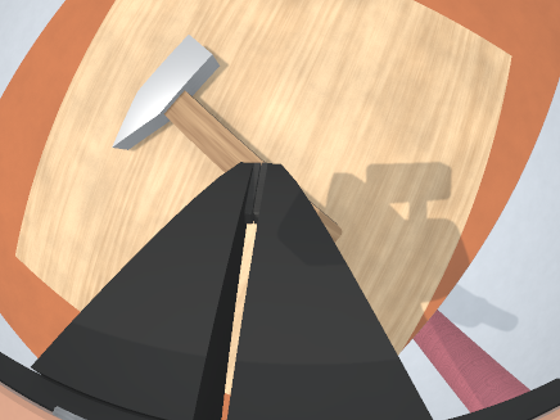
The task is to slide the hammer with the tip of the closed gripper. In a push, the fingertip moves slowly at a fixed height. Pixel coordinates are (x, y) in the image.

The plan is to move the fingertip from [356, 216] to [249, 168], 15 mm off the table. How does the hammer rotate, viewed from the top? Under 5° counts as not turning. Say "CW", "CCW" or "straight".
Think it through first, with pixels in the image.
In the image, it goes mostly left.
The center of mass is at [175, 96].
The push's line passes below the center of mass.
Pushing left, below the center of mass, turns it clockwise.
Answer: CW
